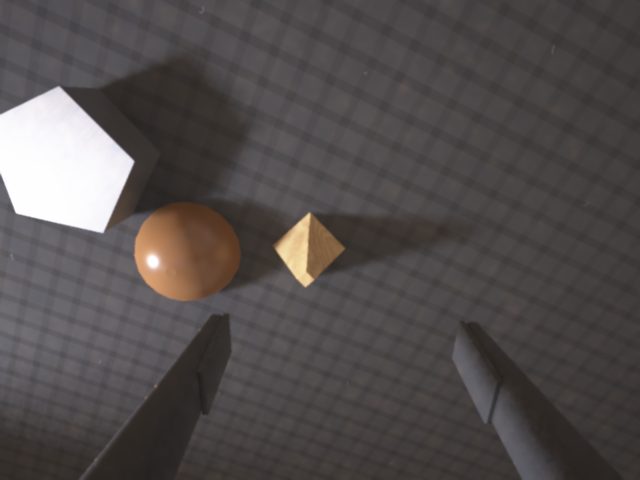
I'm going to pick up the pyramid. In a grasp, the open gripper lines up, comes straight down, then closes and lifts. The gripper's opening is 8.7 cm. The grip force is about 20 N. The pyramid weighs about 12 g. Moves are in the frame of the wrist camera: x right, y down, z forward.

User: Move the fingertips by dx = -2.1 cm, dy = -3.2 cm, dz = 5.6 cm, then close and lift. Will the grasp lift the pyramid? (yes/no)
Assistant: no

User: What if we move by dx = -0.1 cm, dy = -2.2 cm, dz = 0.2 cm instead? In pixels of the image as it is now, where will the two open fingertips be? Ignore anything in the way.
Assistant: (230, 274) and (452, 281)

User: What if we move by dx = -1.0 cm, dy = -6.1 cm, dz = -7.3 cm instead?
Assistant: (79, 106) and (548, 120)

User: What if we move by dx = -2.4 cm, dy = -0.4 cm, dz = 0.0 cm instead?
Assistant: (167, 321) and (392, 327)

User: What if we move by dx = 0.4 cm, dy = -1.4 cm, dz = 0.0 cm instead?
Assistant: (241, 295) and (466, 302)

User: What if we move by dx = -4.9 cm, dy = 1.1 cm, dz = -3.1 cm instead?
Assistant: (43, 394) and (330, 402)

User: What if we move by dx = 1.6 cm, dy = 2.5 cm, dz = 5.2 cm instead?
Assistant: (285, 354) and (449, 359)

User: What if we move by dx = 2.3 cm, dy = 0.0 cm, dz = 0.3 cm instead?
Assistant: (289, 330) and (509, 337)

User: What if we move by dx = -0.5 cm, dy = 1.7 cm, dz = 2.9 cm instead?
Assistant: (236, 352) and (422, 358)
